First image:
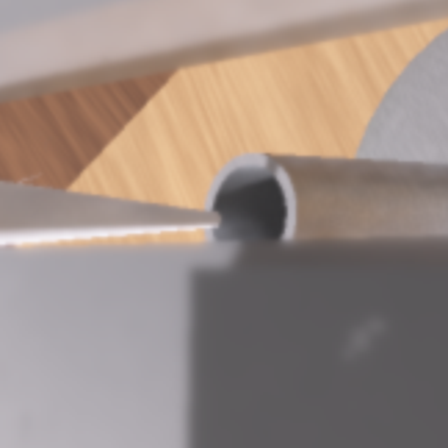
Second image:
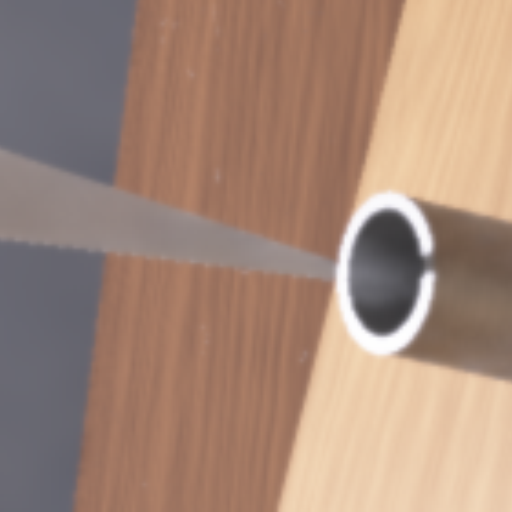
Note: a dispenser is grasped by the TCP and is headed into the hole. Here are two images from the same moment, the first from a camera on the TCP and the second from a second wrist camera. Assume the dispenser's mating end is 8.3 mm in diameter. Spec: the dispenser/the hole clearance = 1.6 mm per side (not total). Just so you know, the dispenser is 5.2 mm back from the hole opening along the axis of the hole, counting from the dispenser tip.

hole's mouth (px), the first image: (247, 216)
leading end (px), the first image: (215, 219)
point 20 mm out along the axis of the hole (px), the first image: (98, 210)
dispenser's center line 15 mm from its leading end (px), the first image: (101, 216)
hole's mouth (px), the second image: (384, 271)
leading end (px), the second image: (332, 270)
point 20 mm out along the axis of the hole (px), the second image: (184, 225)
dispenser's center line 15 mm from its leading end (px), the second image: (181, 236)
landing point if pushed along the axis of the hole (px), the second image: (383, 282)
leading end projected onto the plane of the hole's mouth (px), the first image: (252, 220)

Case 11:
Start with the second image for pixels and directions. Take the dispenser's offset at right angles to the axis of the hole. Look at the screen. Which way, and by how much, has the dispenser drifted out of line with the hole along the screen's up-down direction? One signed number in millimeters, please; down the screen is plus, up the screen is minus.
+0.9 mm

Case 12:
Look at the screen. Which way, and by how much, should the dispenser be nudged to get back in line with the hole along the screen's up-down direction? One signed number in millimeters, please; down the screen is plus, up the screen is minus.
-0.9 mm
